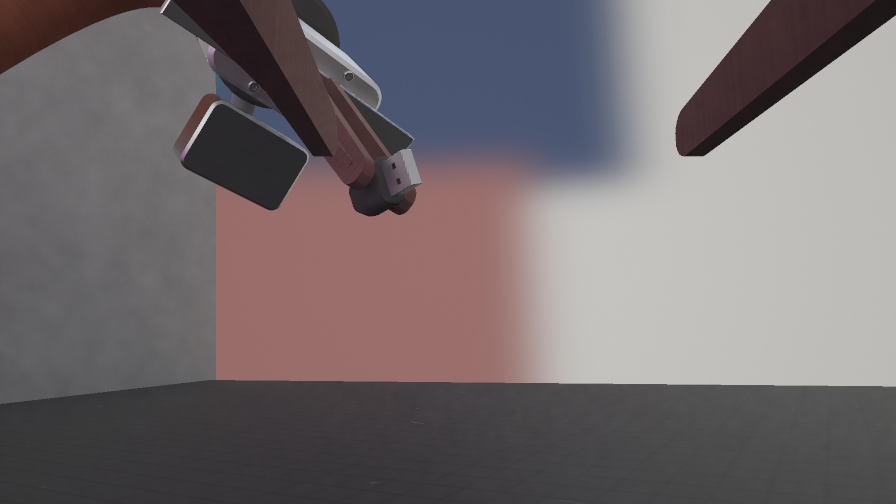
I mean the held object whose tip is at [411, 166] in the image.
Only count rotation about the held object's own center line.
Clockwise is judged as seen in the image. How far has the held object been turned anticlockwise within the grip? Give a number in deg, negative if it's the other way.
32
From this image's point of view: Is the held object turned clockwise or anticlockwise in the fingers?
anticlockwise
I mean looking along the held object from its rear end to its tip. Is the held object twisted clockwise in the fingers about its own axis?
yes
